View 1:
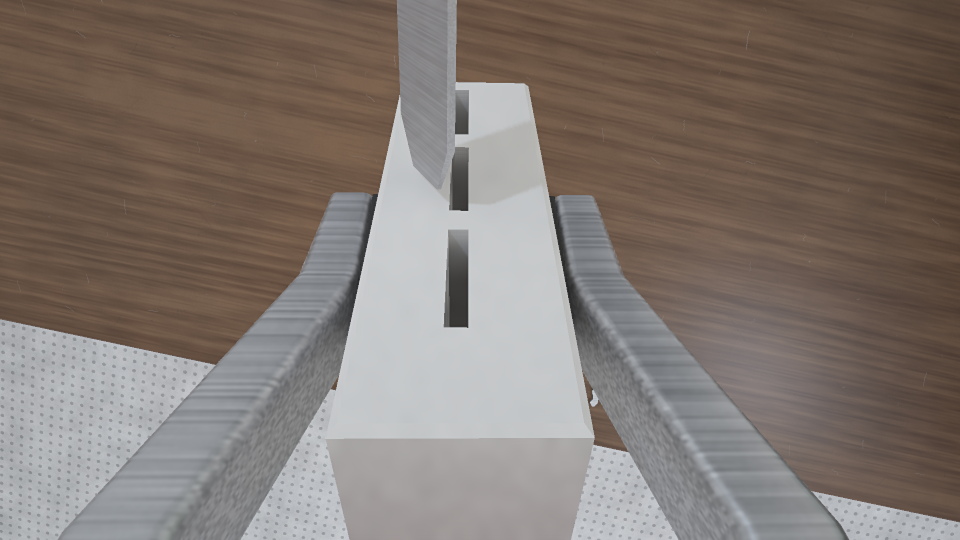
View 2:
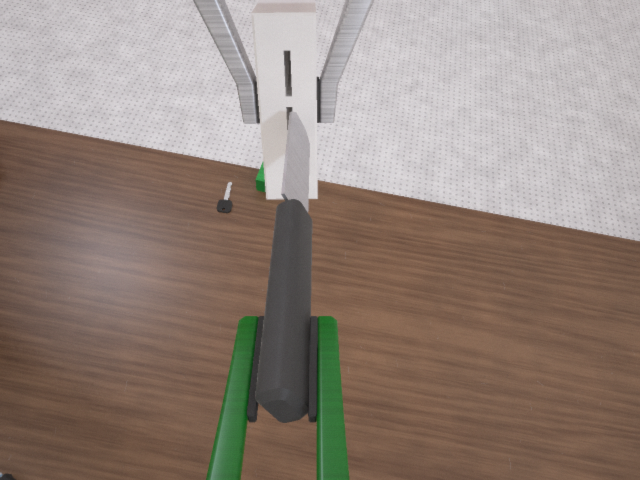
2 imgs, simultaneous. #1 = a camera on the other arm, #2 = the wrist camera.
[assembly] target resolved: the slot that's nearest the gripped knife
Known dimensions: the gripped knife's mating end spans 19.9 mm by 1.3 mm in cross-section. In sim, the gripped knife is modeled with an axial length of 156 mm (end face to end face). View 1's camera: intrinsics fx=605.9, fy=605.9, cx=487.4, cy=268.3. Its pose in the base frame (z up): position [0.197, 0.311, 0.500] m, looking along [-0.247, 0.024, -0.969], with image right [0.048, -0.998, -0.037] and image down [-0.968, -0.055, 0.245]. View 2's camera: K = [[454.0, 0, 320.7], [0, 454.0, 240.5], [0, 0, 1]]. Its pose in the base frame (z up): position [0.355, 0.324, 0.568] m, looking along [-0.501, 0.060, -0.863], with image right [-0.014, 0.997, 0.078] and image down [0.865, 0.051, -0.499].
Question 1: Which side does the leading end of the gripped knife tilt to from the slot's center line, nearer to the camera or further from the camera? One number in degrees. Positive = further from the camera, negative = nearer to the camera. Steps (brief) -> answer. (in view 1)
Leading end at (426, 177)
20 mm back along its center line: (424, 54)
If it were straight, that would be at (421, 59)
The difference has a component of 5.8 px further from the camera
At about 2.42 px/mm, that's 5.8 / 2.42 = 2.4 mm
Its rear end leans asin(2.4 / 20) = 7° that way, so its leading end points nearer to the camera
Final answer: -7
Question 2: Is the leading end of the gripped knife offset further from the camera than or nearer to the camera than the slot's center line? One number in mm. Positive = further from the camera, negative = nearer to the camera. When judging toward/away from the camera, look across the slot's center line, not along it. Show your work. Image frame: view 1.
View 1: leading end at (426, 177), slot at (459, 176)
View 2: leading end at (300, 121), slot at (290, 127)
Let g be the gap along the axis, d the offset away from view 1's camera, and s the offset to the right in view 1
s ≈ -5.7 mm
In view 1 it looks -0.1 mm out along the axis: 0.86 g + 0.51 d + 0.02 s = -0.1
In view 2 it looks -3.8 mm out along the axis: 0.36 g + 0.92 d + 0.16 s = -3.8
Solving: g = 2.4 mm, d = -4.1 mm
Final answer: -4.1
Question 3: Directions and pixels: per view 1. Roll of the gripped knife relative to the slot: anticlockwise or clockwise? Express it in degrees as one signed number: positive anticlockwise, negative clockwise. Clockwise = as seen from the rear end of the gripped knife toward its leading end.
25
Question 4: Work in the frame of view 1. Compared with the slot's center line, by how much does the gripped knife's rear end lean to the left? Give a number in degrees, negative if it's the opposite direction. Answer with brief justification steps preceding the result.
Leading end at (426, 177)
20 mm back along its center line: (424, 54)
If it were straight, that would be at (421, 59)
The difference has a component of 2.9 px to the right
At about 6.71 px/mm, that's 2.9 / 6.71 = 0.4 mm
Its rear end leans asin(0.4 / 20) = 1° that way, so its leading end points to the left
Final answer: -1
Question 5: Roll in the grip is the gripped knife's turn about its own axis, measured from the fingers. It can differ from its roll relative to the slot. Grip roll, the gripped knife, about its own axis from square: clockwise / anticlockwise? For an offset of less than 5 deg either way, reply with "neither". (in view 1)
anticlockwise
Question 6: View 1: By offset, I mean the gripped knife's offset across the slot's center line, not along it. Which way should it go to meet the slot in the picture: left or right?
Right
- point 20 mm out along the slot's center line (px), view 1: (459, 65)
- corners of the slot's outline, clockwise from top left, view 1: (451, 147), (468, 147), (468, 210), (448, 210)
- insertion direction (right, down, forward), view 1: [-0.03, 0.77, 0.63]
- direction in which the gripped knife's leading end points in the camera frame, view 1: [-0.04, 0.85, 0.53]
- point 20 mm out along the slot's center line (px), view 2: (288, 142)
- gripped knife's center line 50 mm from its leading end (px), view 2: (297, 176)
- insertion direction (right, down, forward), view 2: [-0.02, -0.57, 0.82]
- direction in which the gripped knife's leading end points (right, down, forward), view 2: [0.00, -0.67, 0.74]
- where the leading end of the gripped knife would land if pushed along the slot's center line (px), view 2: (300, 119)
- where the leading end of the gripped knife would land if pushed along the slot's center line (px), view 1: (427, 188)
